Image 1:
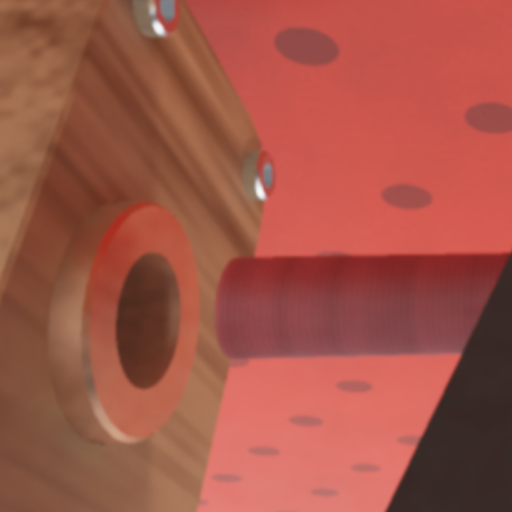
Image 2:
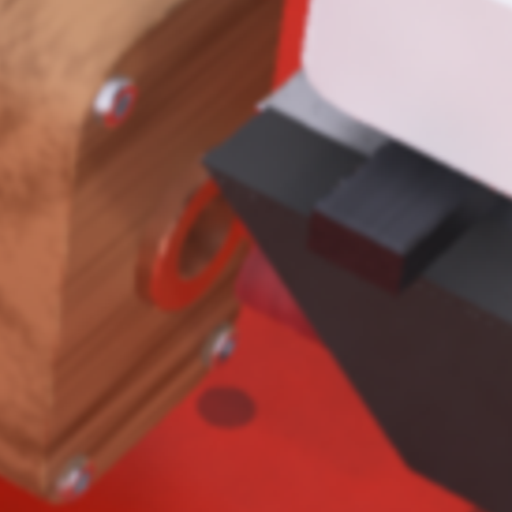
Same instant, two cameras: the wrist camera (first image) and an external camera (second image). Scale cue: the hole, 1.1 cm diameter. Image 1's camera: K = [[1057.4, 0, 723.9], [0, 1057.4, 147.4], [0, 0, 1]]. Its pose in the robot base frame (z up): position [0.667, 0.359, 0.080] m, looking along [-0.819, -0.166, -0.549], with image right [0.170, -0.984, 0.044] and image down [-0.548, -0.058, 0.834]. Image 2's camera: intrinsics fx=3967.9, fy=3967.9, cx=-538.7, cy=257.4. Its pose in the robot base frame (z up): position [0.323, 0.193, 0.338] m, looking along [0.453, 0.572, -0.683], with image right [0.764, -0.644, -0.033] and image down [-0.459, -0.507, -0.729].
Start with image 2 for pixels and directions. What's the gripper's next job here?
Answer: It's lined up and straight, so guide it straight in.
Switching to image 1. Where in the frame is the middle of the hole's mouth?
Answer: (150, 319)
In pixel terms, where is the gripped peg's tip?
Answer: (236, 308)
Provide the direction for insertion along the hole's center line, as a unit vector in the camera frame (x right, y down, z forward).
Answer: [-1.00, 0.01, -0.06]
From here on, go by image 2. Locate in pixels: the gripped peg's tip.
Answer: (257, 267)
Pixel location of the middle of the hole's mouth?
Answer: (207, 235)
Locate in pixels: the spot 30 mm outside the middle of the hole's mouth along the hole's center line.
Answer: (444, 362)
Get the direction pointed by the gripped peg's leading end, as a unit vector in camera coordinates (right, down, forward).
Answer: [-0.73, -0.45, 0.51]
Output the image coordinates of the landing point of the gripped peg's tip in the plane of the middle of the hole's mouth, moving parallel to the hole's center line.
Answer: (206, 240)
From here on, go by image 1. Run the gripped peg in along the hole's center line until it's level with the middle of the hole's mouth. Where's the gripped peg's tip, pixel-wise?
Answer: (152, 309)
